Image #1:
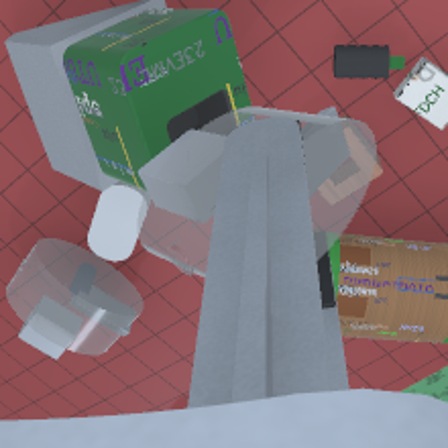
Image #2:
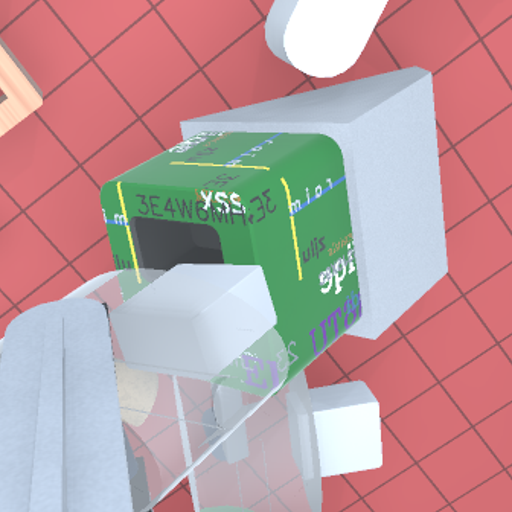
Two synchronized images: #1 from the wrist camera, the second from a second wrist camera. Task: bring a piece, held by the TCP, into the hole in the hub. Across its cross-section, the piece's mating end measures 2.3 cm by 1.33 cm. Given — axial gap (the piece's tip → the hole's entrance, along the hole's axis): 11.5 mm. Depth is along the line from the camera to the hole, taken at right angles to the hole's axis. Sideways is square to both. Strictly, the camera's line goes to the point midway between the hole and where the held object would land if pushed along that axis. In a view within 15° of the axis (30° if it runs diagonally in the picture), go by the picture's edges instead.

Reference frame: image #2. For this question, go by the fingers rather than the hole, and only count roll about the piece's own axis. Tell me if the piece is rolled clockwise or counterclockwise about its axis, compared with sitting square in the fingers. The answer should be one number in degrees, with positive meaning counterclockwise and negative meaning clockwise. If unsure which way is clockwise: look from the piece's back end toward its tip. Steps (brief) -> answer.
Across its tip, its midline runs from (219, 264) to (235, 316)
Square in the fingers, that would run from (222, 264) to (232, 316)
So it's rolled about 7° counterclockwise
Final answer: 7
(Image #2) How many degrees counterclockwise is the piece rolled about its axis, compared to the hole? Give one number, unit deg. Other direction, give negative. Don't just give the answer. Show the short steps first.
Across its tip, its midline runs from (219, 264) to (235, 316)
Matched to the hole, that would run from (222, 264) to (232, 316)
So it's rolled about 7° counterclockwise
Final answer: 7
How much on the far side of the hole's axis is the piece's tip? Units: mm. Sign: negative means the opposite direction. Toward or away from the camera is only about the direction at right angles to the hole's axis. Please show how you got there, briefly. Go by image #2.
Image #2: tip at (227, 290), hole at (177, 255)
Image #1: tip at (171, 166), hole at (203, 128)
Let g be the gap along the axis, d the offset away from image #2's camera, and s the offset downward in image #2
s ≈ 13.1 mm
In image #2 it looks -4.7 mm out along the axis: 0.74 g + 0.67 d - 0.03 s = -4.7
In image #1 it looks 13.7 mm across the axis (down is positive): -0.94 d - 0.34 s = 13.7
Solving: g = 11.7 mm, d = -19.3 mm
Final answer: -19.3
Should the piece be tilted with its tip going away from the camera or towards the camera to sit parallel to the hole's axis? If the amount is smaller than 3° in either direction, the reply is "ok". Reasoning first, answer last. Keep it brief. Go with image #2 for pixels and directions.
If it were straight, the piece would be seen about 47° from end-on
It's seen about 48° from end-on
Its back end leans 48 - 47 = 1° away from the camera, so its tip points towards the camera
Final answer: ok
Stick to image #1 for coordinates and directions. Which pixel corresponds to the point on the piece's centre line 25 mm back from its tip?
(225, 181)
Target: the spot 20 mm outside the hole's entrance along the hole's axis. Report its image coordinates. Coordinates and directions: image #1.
(244, 137)
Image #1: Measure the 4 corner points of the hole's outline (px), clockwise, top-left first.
(167, 123), (224, 89), (236, 132), (181, 167)
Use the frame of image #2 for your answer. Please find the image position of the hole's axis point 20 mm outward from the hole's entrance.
(122, 290)
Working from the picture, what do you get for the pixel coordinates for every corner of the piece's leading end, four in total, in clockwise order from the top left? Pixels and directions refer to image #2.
(181, 263), (261, 265), (277, 320), (197, 314)
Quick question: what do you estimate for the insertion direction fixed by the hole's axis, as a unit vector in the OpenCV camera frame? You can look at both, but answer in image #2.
[0.71, -0.40, 0.58]
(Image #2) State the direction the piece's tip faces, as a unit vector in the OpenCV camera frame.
[0.70, -0.43, 0.57]
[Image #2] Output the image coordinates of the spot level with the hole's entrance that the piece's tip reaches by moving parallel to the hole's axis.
(258, 268)
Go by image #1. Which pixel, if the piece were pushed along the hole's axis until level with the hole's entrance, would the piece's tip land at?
(150, 159)
